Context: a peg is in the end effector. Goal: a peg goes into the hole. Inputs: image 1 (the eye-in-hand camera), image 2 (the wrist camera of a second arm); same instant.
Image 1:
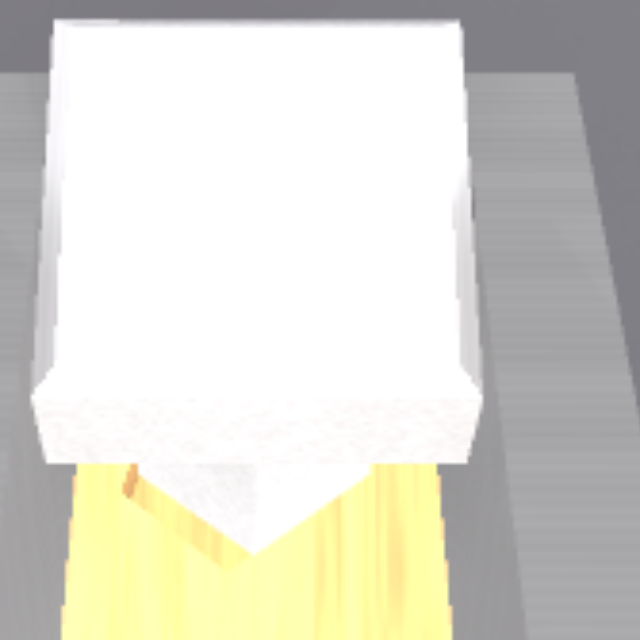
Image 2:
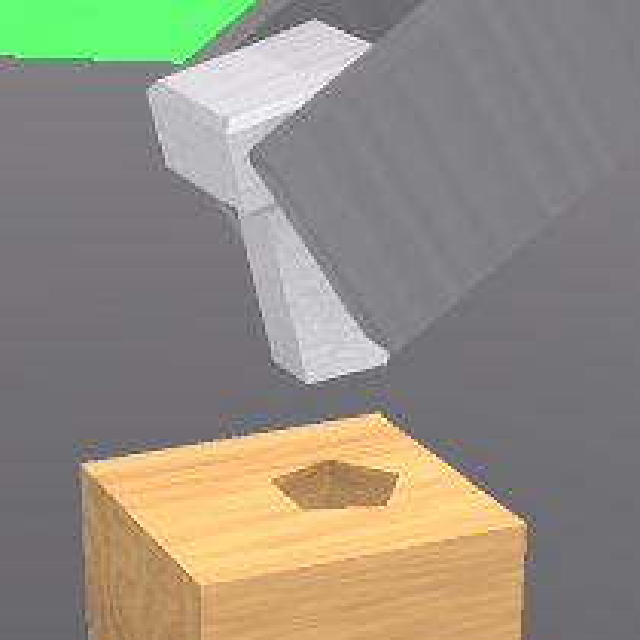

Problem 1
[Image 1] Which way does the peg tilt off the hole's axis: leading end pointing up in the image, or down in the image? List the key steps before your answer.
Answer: Leading end at [253, 439]
20 mm back along its center line: [256, 283]
If it were straight, that would be at [252, 379]
The difference has a component of 98.2 px up in the image
At about 20.74 px/mm, that's 98.2 / 20.74 = 4.7 mm
Its upper end leans asin(4.7 / 20) = 14° that way, so its leading end points down in the image
Answer: Down
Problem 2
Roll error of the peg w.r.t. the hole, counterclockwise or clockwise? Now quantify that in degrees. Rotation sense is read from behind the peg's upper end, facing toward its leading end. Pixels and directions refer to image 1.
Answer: 1 degree counterclockwise
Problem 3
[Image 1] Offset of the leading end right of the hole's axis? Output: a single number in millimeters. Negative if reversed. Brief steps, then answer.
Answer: Leading end at [253, 439], hole at [228, 457]
Gap along the axis ≈ 13.7 mm
Pushed straight in, it lands at [254, 469]
Its miss has a component of 26.2 px right
Scale that way ≈ 15.85 px/mm
Offset = 26.2 / 15.85 = 1.7 mm
Answer: +1.7
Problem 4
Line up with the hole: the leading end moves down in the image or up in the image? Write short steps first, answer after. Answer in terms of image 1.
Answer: Leading end at [253, 439], hole at [228, 457]
Gap along the axis ≈ 13.7 mm
Pushed straight in, it lands at [254, 469]
Its miss has a component of 11.9 px down in the image
Scale that way ≈ 15.93 px/mm
Offset = 11.9 / 15.93 = 0.7 mm
Answer: Up
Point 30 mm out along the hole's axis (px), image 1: [218, 377]
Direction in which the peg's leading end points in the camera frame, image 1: [-0.01, 0.50, 0.86]
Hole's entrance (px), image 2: [337, 485]
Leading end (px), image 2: [338, 351]
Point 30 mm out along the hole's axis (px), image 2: [341, 195]
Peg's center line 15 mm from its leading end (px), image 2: [306, 212]
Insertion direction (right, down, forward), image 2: [0.02, 0.88, 0.48]
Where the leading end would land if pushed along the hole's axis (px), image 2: [336, 478]
